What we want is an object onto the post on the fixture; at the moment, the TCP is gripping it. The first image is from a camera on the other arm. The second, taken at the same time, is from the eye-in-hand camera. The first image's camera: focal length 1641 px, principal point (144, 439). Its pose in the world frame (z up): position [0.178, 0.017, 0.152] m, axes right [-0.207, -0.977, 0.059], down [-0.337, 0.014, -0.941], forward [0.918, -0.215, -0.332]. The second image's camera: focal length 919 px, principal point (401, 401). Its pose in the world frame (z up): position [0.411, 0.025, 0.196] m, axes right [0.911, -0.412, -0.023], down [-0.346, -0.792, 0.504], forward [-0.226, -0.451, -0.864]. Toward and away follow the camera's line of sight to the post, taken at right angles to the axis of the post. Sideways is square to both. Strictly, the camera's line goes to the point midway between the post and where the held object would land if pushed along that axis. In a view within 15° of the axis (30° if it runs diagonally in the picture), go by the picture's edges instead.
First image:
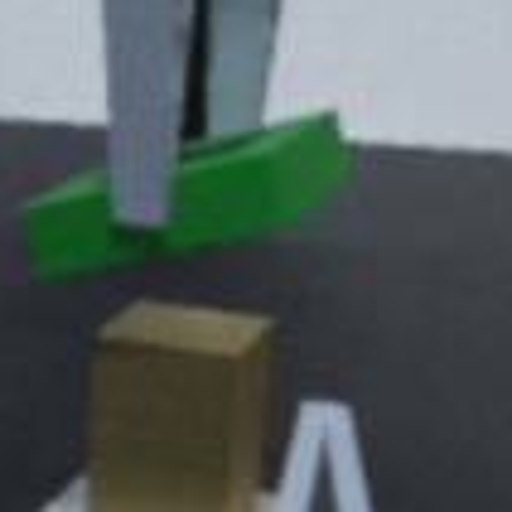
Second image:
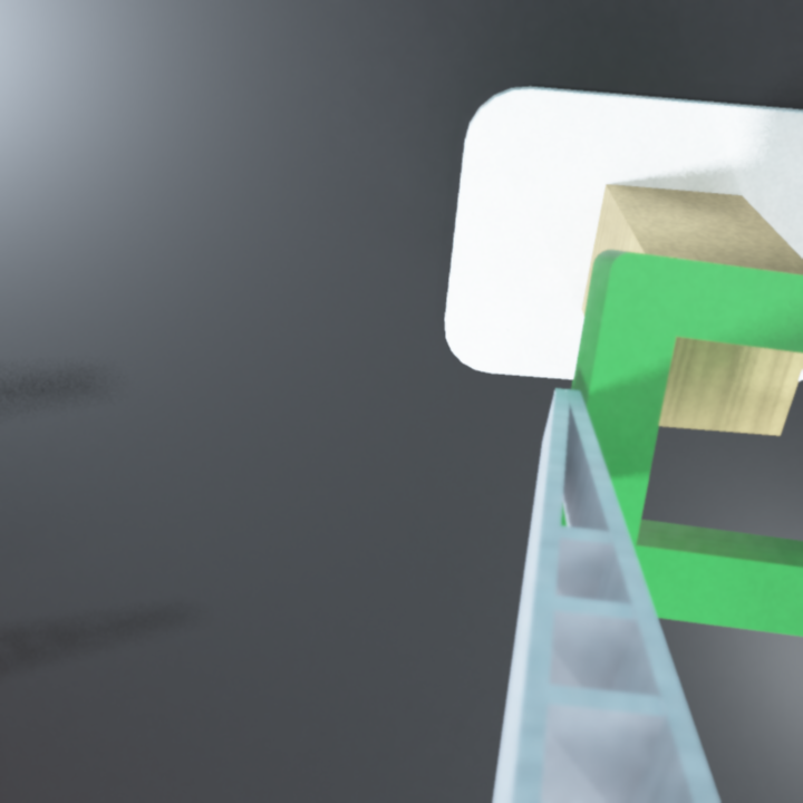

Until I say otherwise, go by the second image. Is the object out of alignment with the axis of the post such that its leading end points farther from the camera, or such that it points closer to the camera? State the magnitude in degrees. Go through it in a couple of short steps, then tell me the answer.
Leading end at (730, 435)
10 mm back along its center line: (760, 456)
If it were straight, that would be at (755, 482)
The difference has a component of 18.9 px closer to the camera
At about 7.08 px/mm, that's 18.9 / 7.08 = 2.7 mm
Its back end leans asin(2.7 / 10) = 16° that way, so its leading end points farther from the camera
Answer: farther, 16°
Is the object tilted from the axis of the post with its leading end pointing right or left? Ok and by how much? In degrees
left, 11°
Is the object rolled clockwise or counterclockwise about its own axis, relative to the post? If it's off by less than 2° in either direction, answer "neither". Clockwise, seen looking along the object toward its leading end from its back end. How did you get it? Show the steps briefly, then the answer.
Across its leading end, its midline runs from (698, 590) to (765, 269)
Matched to the post, that would run from (705, 590) to (756, 269)
So it's rolled about 3° clockwise
Answer: clockwise
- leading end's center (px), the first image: (200, 224)
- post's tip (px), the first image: (186, 327)
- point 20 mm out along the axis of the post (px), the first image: (195, 204)
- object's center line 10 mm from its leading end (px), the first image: (183, 161)
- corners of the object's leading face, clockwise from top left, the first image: (32, 280), (126, 222), (354, 172), (290, 225)
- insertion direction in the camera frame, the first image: [-0.06, 0.94, 0.33]
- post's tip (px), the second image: (720, 358)
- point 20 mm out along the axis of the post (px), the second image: (767, 435)
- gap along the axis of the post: 17.6 mm
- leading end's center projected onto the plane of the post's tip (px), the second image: (694, 368)
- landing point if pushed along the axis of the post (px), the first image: (192, 333)
